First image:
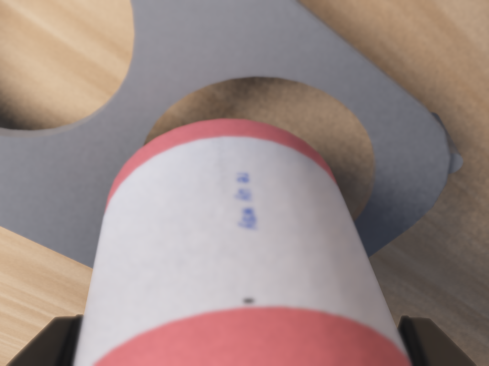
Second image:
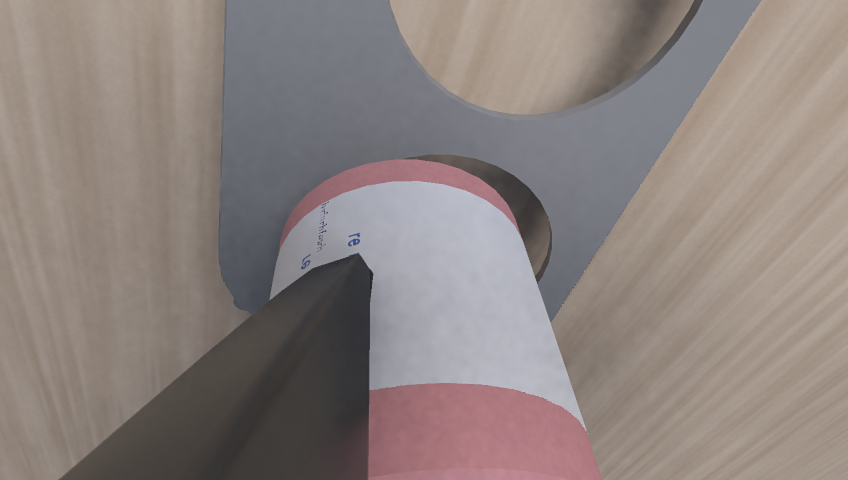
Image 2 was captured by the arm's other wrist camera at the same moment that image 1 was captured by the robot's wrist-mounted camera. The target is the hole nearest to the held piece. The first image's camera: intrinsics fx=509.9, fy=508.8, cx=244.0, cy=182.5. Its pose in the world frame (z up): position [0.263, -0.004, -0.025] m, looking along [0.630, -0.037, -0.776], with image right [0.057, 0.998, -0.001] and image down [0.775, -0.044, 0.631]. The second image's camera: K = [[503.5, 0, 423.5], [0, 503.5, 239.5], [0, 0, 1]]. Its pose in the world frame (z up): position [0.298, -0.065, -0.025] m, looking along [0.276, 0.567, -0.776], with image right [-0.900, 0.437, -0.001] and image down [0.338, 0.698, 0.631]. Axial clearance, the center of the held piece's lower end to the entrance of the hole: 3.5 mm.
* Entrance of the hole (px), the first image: (257, 182)
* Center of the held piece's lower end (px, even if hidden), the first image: (224, 214)
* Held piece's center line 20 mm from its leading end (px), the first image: (232, 292)
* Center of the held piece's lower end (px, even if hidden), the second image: (401, 251)
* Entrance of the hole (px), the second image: (437, 254)
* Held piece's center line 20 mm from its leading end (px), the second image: (407, 337)
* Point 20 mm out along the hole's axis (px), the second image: (439, 331)
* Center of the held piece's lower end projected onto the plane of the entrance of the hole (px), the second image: (401, 239)
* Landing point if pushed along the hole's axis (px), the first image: (225, 202)

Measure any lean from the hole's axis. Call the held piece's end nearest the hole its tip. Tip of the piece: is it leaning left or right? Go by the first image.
Left.

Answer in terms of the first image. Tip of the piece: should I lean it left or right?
Right.

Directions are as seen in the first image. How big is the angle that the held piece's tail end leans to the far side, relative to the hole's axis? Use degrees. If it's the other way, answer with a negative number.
-3

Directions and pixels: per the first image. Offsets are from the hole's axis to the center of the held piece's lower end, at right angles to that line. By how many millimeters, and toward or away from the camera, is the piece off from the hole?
5.1 mm away from the camera.

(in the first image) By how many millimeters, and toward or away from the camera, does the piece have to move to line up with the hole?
5.1 mm toward the camera.
